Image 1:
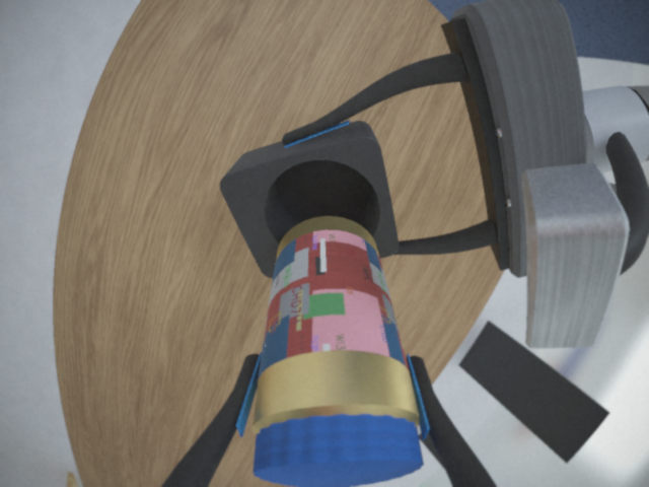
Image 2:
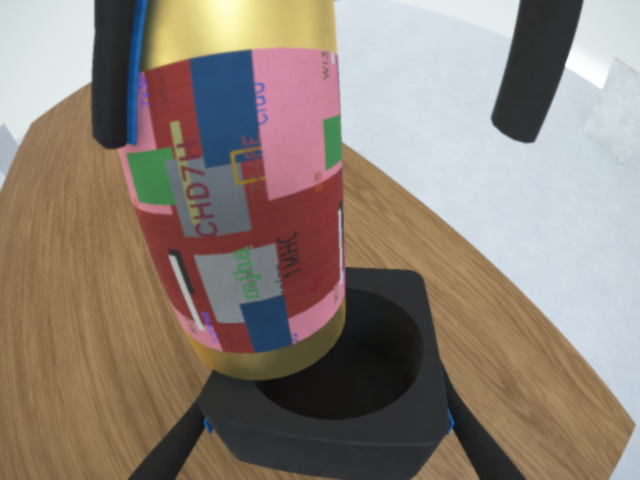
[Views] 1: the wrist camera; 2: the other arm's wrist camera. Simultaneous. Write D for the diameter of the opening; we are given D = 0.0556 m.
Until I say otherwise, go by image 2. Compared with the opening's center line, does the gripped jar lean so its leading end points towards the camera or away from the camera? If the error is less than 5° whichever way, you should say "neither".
neither
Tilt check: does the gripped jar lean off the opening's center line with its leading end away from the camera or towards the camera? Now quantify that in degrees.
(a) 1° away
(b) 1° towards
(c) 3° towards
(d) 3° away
d
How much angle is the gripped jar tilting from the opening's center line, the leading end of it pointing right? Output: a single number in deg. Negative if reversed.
+2
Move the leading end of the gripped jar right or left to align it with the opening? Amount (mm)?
Right, 20.4 mm
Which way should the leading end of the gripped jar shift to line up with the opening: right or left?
Right
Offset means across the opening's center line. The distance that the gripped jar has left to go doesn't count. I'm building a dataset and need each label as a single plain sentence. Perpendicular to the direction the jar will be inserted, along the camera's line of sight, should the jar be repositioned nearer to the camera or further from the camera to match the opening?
It should be repositioned nearer to the camera.
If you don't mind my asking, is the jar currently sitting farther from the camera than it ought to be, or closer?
farther
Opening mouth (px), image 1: [321, 215]
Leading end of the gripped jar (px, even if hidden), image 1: [327, 257]
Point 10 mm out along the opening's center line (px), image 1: [320, 226]
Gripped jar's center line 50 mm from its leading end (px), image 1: [331, 338]
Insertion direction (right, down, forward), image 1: [0.04, -0.57, 0.82]
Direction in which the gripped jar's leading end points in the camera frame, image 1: [-0.02, -0.56, 0.83]
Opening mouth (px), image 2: [334, 340]
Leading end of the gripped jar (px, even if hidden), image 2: [266, 317]
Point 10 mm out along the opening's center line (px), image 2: [333, 316]
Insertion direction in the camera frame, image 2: [0.04, 0.90, 0.44]
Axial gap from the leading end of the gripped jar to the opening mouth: 3.7 mm
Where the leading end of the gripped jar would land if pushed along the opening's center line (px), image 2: [267, 325]
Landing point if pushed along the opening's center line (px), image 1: [327, 253]
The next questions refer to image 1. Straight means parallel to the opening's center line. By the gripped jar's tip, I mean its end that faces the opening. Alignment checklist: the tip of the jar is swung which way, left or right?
left
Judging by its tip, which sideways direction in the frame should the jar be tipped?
Right
